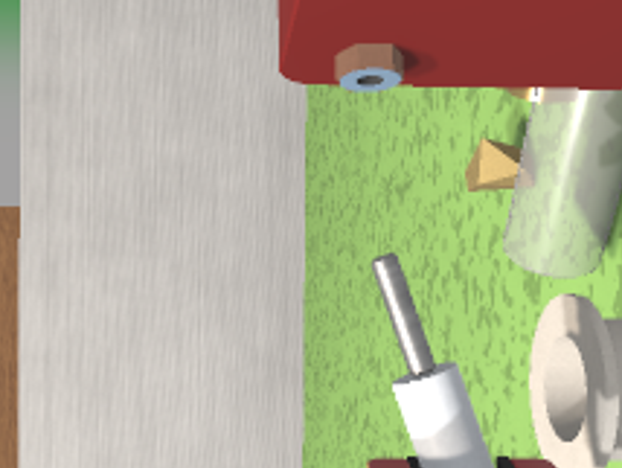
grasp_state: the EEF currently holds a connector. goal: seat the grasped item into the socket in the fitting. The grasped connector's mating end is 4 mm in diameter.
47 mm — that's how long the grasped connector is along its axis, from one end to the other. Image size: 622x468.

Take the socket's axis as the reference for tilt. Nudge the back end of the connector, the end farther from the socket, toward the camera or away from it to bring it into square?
Toward the camera
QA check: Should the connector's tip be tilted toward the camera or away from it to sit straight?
The tip should be tilted 13° away from the camera.
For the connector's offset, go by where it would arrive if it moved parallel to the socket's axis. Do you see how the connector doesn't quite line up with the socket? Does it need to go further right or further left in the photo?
It needs to go further left.
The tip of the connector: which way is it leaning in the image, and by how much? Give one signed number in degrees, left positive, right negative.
18°
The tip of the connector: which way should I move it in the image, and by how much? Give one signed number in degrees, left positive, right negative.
-18°
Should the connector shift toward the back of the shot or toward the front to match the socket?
Toward the back
